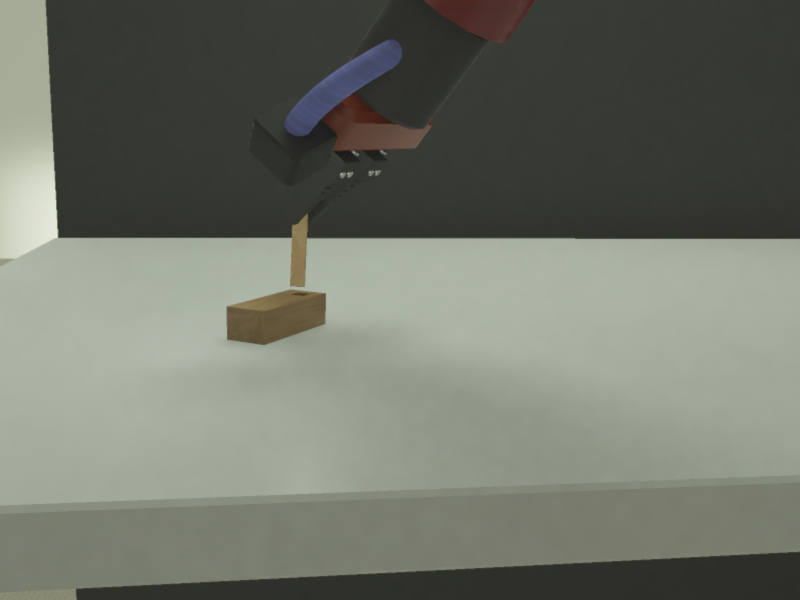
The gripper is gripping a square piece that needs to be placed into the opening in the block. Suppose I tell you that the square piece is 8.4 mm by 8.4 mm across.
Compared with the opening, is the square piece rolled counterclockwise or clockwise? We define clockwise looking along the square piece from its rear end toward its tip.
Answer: Counterclockwise

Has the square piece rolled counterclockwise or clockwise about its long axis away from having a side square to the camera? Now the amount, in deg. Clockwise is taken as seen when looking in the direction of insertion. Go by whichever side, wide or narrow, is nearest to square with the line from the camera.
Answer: Can't tell exactly from this view: somewhere between 27 deg clockwise and 7 deg counterclockwise. A closer look or another angle would help.

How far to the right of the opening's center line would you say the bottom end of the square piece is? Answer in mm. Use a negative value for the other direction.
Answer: -2.0

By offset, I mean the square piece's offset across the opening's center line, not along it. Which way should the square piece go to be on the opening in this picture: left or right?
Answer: right

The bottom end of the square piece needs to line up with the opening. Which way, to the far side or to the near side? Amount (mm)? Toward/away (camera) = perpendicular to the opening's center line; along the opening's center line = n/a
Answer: Hard to tell from this view: probably between 6.0 mm to the near side and 9.0 mm to the far side. A closer look or another angle would help.

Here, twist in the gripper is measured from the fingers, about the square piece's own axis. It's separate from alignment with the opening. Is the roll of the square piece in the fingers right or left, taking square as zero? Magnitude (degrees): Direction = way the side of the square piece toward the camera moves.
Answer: Hard to tell from this view: somewhere between 2 deg left and 32 deg right. A closer look or another angle would help.

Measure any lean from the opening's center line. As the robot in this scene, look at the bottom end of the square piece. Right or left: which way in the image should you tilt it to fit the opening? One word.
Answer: right

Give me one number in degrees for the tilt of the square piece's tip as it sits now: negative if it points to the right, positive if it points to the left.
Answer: +2°

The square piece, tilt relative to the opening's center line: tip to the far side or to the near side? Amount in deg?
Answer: Near side, 11 deg

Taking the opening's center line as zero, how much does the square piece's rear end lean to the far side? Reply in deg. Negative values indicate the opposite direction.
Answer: +11

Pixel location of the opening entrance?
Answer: (300, 294)

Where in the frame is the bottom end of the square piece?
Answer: (297, 286)

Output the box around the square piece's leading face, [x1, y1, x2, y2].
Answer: [289, 286, 305, 287]

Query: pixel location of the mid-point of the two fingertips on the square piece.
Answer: (299, 219)

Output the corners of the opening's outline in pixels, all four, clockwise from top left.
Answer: (290, 294), (298, 292), (311, 293), (303, 296)

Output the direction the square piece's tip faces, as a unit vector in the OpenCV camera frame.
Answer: [-0.04, 1.00, -0.01]

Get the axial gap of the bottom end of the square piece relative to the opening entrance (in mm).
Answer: 4.5 mm

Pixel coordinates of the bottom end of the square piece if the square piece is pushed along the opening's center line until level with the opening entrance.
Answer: (297, 293)

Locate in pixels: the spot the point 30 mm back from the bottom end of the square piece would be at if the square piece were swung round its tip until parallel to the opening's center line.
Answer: (297, 238)

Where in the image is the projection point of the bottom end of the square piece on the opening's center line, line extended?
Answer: (300, 286)

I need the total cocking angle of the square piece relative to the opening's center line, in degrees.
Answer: 11 deg
